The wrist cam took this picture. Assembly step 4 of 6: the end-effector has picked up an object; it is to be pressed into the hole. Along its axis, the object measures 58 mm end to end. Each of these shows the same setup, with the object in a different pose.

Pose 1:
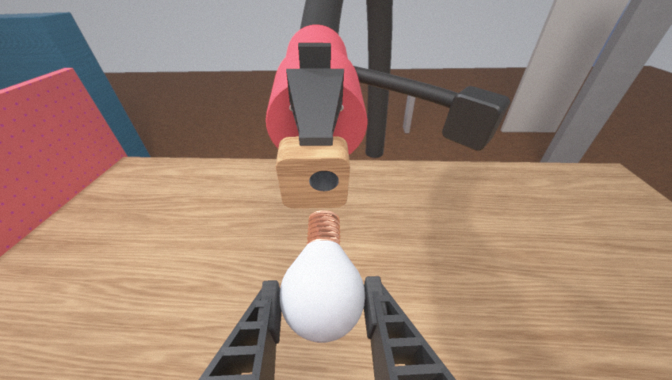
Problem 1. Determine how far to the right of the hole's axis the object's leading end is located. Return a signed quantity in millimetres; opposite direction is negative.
-0.4
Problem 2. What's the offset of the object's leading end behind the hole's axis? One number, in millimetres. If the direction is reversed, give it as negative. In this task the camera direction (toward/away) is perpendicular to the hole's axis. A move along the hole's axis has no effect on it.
2.3

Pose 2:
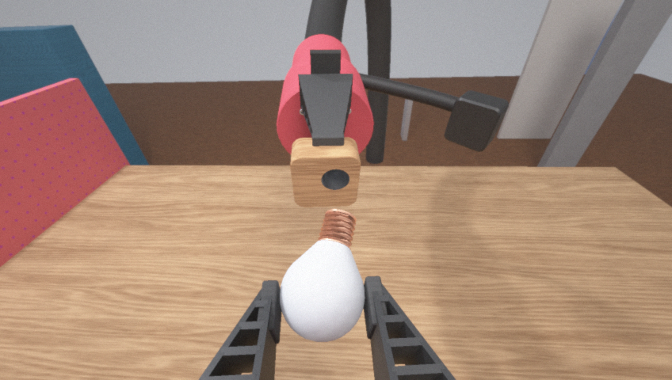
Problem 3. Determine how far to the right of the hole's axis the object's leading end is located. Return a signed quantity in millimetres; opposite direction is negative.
1.3
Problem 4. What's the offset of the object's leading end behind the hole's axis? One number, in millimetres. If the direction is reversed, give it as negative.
-4.8

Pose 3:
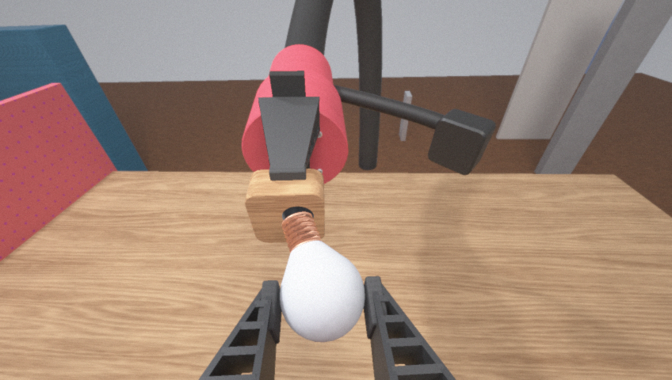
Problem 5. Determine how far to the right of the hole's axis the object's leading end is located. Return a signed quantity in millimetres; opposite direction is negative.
-0.5
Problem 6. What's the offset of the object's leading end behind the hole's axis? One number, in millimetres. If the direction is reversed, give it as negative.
-6.0

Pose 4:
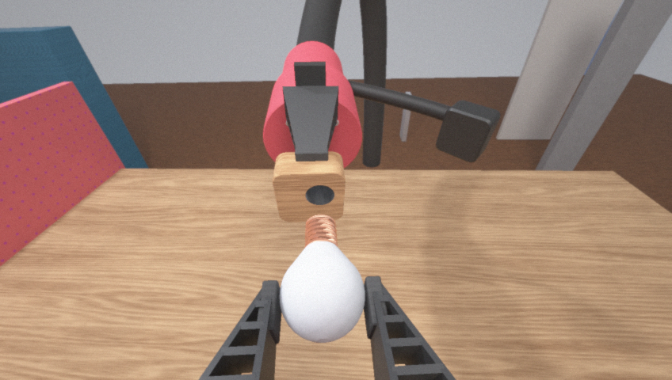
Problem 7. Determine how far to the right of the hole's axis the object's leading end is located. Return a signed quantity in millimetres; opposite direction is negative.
0.0
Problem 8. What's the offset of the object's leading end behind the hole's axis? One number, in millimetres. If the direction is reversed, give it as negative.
0.0

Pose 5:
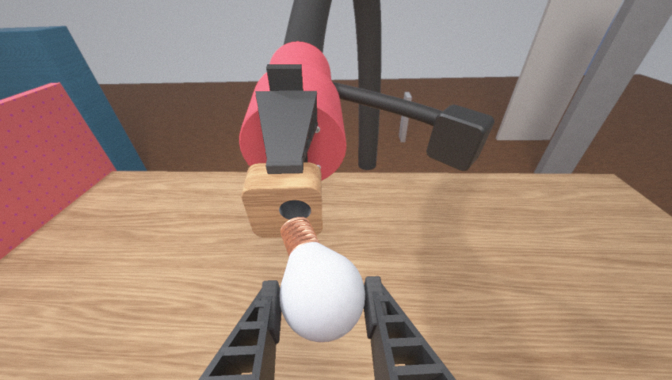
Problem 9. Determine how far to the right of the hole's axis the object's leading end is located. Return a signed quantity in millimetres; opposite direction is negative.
0.4
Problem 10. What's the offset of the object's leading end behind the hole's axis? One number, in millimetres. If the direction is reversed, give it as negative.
2.8

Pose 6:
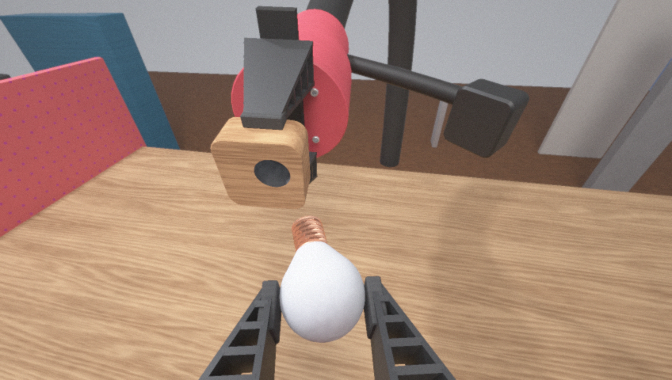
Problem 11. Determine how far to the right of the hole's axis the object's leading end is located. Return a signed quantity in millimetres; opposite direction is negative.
23.4
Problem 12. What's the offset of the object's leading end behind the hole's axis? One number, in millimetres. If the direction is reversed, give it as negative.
25.3
